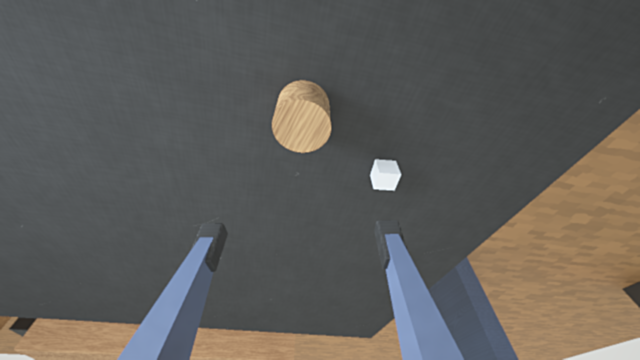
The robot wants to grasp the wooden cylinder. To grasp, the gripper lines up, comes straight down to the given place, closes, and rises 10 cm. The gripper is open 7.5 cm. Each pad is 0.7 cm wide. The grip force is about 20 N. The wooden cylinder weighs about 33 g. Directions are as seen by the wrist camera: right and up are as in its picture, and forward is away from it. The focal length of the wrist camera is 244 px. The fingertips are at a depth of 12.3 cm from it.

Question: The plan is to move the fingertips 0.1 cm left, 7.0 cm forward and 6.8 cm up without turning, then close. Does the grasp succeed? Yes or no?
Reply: Yes
